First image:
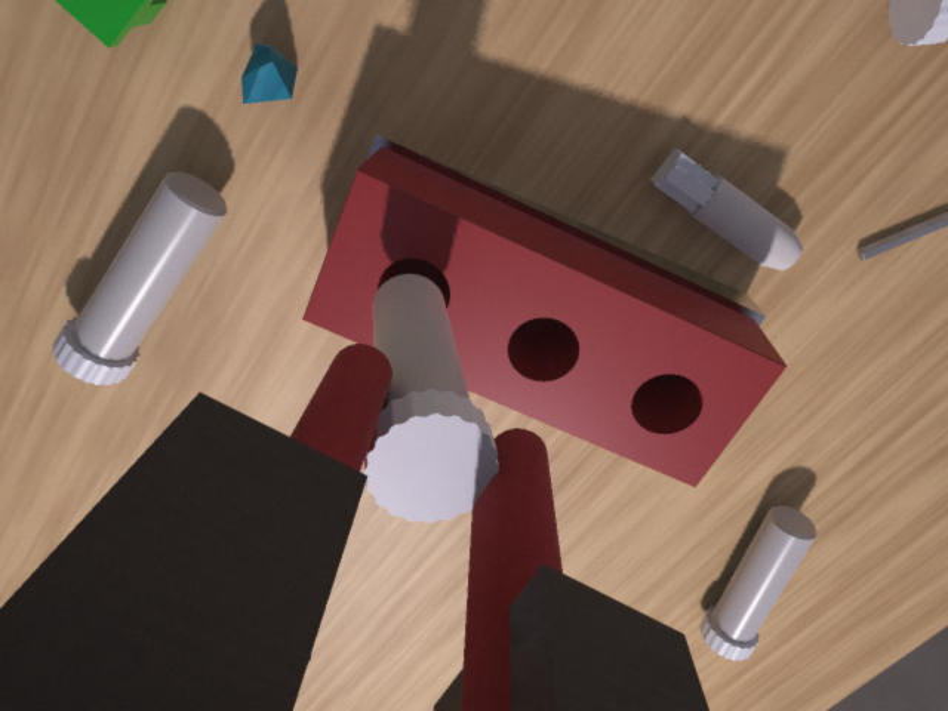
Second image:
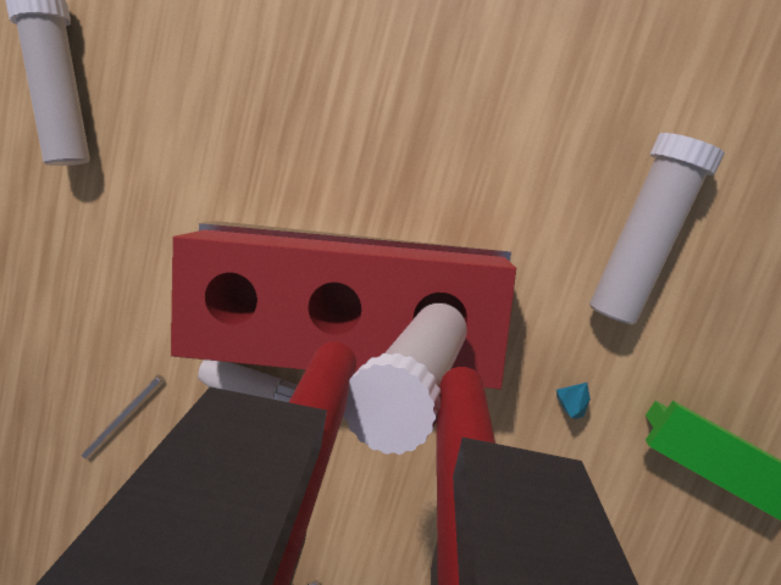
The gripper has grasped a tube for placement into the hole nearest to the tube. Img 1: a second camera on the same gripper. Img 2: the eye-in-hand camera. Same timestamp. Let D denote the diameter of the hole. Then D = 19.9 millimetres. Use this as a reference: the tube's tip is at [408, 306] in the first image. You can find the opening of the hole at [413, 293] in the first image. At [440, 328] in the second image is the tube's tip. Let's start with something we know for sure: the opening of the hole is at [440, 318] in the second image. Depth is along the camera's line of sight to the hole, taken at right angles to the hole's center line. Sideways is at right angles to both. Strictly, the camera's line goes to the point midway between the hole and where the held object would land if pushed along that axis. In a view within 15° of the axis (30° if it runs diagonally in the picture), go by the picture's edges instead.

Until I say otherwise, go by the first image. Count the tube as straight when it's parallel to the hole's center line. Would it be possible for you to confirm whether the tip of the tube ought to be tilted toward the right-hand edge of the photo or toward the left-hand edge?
It ought to be tilted toward the right-hand edge.

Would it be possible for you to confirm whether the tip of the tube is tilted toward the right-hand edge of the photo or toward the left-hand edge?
It is tilted toward the left-hand edge.

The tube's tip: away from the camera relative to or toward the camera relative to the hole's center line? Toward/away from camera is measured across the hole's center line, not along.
Toward
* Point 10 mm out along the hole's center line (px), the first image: [407, 307]
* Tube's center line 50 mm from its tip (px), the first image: [424, 412]
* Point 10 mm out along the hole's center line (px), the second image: [441, 325]
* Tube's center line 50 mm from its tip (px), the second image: [406, 381]
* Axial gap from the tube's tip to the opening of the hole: 10.8 mm
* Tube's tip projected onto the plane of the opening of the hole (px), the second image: [439, 320]
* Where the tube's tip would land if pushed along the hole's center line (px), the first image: [415, 290]
